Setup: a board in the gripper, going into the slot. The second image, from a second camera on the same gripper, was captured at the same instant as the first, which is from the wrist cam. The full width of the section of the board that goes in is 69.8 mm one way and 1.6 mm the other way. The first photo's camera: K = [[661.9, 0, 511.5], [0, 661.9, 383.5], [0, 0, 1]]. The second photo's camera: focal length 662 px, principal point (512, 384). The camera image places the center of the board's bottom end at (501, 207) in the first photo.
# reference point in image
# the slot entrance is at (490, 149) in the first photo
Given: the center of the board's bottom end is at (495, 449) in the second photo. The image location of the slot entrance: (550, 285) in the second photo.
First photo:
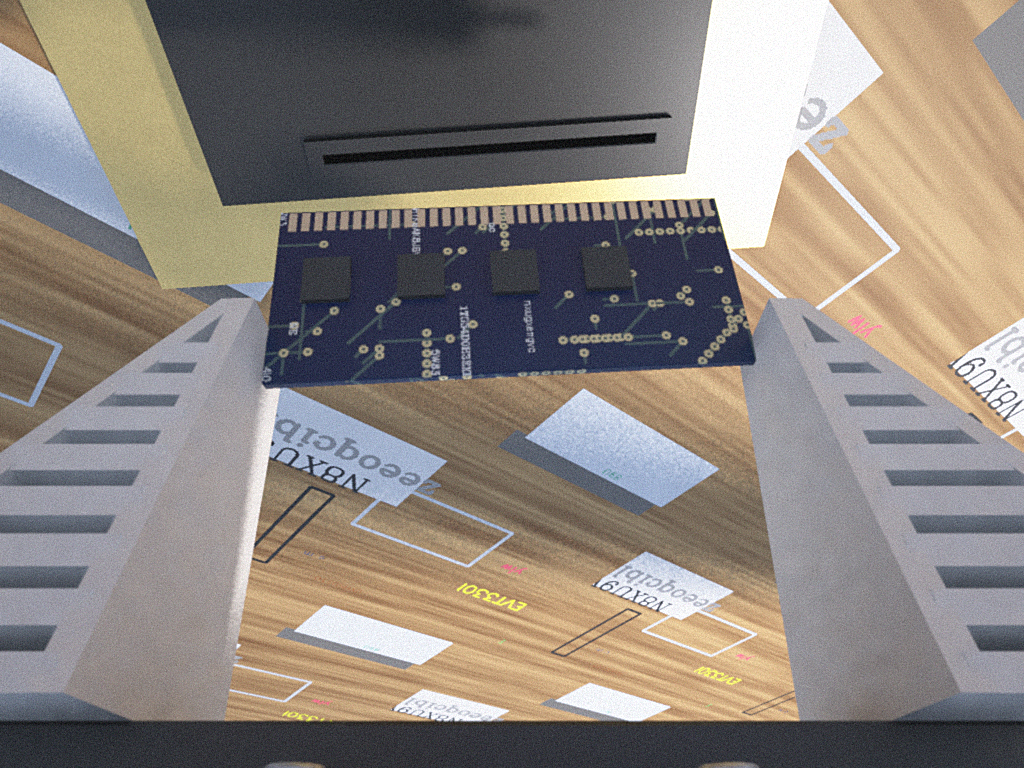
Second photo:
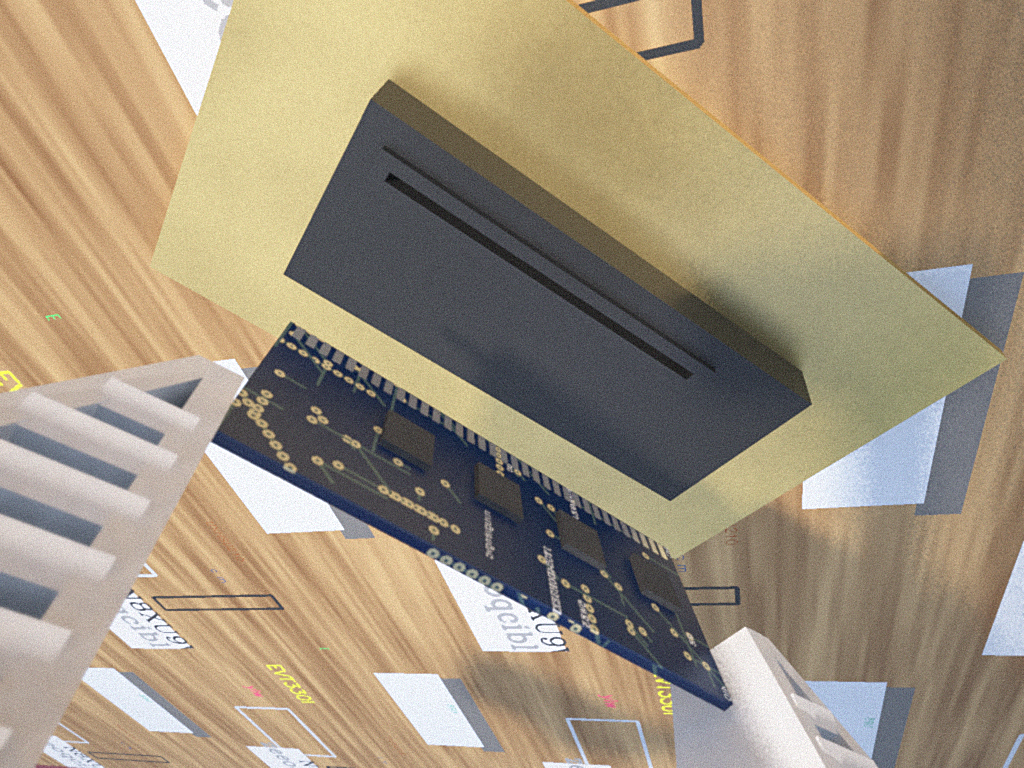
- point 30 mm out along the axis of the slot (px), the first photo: (497, 222)
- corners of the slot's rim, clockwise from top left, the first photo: (326, 155), (651, 133), (650, 142), (328, 164)
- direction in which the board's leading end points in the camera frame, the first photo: [-0.07, -0.89, 0.45]
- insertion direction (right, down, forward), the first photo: [-0.07, -0.69, 0.72]
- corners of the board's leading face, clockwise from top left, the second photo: (300, 325), (661, 544), (654, 550), (294, 334)
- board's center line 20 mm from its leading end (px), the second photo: (501, 531)
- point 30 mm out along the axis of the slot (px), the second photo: (531, 389)
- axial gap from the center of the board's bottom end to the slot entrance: 38.0 mm
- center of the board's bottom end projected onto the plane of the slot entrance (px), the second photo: (526, 308)
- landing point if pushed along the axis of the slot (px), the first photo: (490, 114)
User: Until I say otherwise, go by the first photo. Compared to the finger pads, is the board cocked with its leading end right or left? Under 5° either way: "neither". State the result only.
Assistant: neither
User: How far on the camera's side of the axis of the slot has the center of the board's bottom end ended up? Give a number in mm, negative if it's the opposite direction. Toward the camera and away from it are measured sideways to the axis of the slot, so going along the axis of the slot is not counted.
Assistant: +7.2
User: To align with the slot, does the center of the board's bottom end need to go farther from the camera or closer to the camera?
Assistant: farther
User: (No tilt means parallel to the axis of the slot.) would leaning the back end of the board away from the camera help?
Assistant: no
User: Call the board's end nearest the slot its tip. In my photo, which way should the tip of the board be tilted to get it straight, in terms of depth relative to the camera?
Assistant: Away from the camera
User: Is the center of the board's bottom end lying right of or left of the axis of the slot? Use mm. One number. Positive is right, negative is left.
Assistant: +0.9
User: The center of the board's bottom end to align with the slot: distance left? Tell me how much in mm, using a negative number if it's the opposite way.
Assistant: +0.9
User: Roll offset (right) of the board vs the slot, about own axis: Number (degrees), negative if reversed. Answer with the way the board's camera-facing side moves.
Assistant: +2
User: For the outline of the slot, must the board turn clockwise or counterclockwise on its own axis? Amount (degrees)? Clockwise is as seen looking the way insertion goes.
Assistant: 2° counterclockwise
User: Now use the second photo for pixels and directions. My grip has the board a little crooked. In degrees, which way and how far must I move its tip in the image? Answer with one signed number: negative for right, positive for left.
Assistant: -9°
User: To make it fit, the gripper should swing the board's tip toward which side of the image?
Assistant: Right
